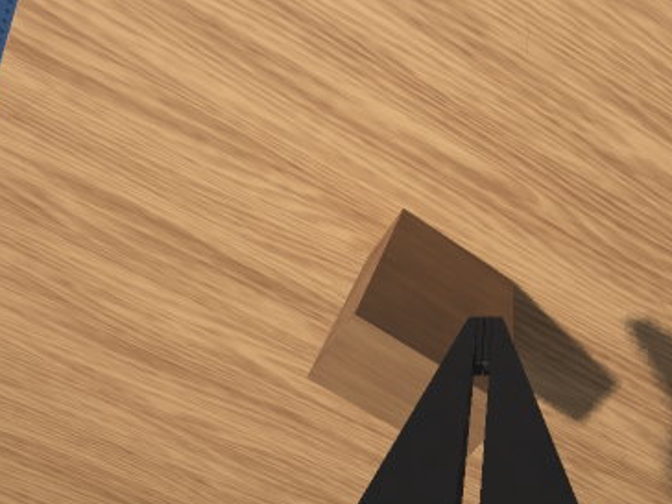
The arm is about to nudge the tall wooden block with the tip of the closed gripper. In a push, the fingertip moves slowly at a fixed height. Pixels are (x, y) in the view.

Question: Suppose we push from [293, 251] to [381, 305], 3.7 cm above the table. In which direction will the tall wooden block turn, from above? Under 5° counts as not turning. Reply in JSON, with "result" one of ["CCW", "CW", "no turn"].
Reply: {"result": "CCW"}
